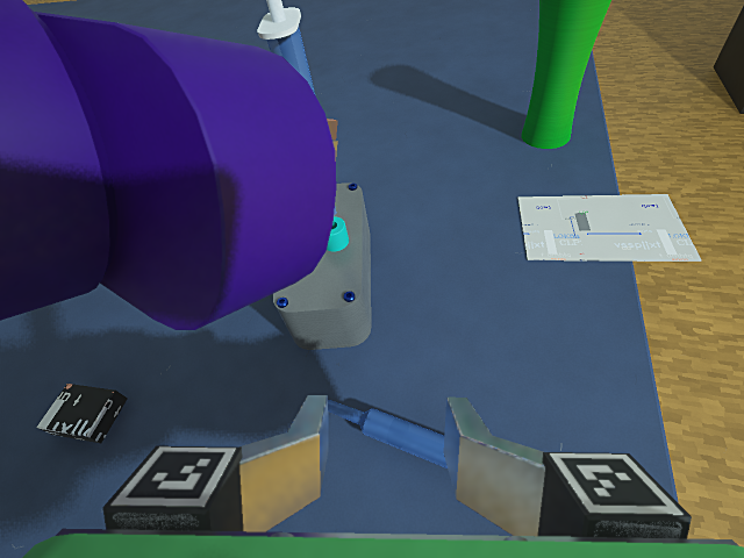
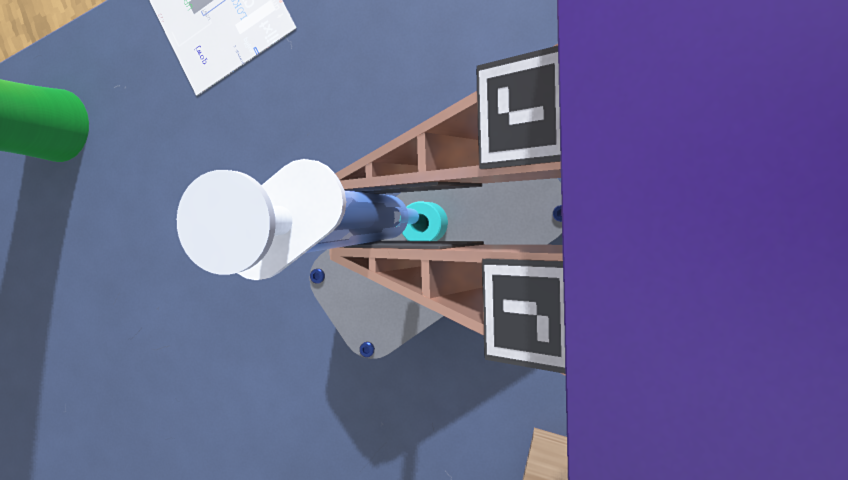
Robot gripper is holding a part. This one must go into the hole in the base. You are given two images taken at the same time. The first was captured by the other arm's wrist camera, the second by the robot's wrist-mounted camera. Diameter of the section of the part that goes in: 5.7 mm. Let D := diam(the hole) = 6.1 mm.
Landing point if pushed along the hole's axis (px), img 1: (335, 226)
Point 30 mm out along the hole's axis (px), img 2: (392, 225)
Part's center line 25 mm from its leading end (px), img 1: (319, 168)
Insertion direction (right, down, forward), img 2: [0.23, -0.04, 0.97]
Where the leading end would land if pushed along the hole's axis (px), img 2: (418, 216)
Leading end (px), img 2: (411, 216)
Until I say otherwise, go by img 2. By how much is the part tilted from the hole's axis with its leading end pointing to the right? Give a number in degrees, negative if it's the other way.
0
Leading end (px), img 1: (331, 213)
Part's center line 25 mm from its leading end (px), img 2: (386, 217)
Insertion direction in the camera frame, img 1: [0.13, 0.64, 0.76]
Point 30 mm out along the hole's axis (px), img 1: (316, 174)
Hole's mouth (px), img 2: (419, 223)
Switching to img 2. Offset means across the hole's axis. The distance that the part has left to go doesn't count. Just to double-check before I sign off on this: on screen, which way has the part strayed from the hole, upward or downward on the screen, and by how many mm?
Upward, 2 mm
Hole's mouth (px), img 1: (331, 225)
